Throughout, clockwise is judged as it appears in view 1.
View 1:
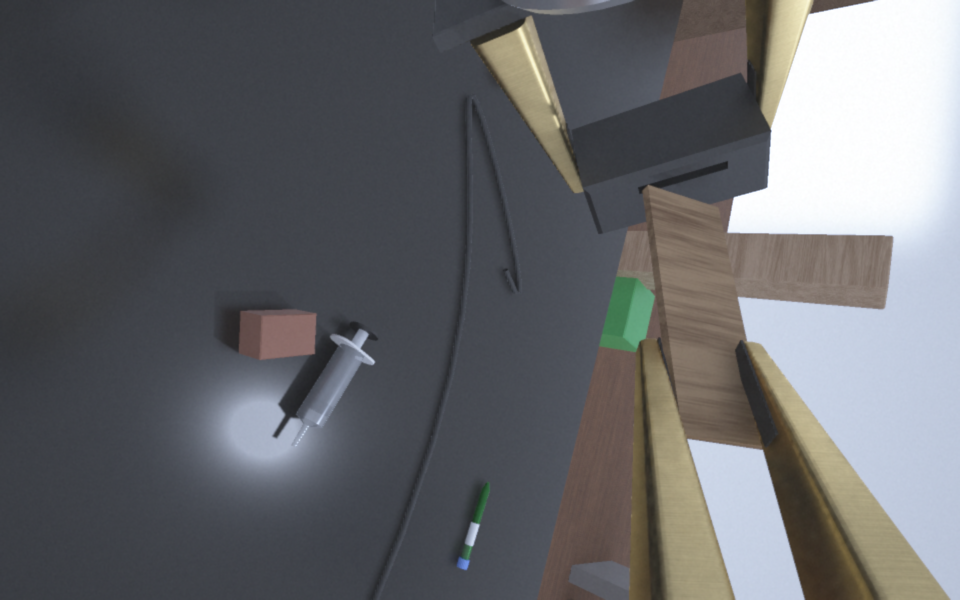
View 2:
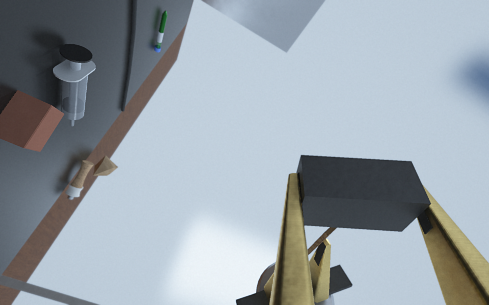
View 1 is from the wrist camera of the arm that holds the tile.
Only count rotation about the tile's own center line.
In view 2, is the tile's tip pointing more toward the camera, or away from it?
Toward
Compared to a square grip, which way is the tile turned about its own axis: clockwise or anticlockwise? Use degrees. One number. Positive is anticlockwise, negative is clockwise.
-22
